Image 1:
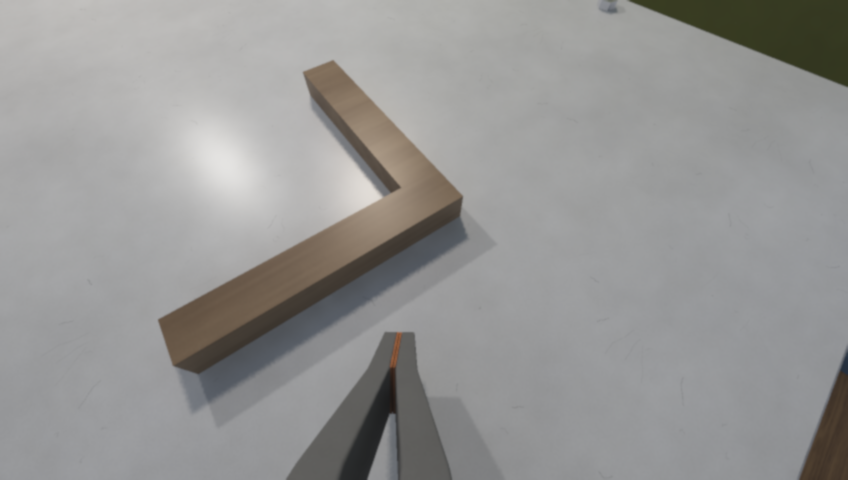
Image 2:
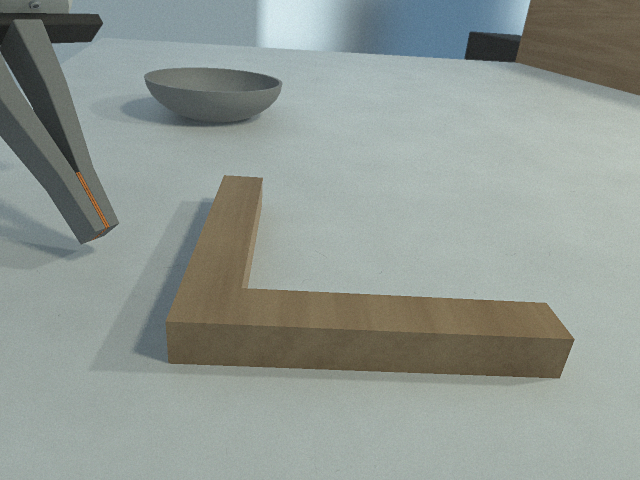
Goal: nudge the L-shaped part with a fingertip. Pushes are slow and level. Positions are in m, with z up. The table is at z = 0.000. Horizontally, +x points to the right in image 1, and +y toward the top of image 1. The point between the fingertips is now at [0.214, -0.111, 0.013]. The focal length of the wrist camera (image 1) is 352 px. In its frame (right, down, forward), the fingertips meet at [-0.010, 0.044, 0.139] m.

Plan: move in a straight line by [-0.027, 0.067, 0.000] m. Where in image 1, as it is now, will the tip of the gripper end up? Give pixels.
[348, 212]

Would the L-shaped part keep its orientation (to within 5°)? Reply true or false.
true

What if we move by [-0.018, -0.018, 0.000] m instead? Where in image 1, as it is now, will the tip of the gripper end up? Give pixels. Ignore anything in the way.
[350, 400]

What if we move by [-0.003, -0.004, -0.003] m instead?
[392, 363]
